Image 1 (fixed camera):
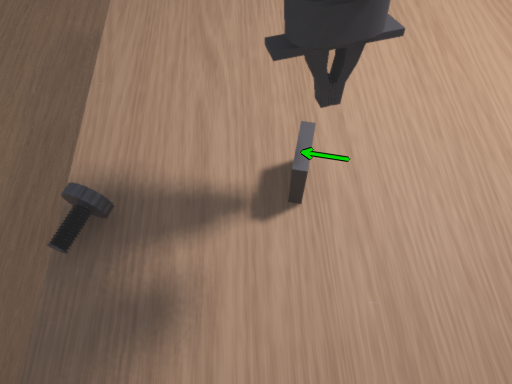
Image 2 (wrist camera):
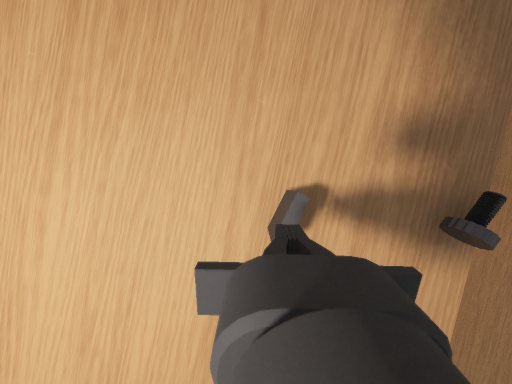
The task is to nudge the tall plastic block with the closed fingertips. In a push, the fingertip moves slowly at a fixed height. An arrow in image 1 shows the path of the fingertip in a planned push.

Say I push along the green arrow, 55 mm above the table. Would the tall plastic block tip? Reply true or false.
true
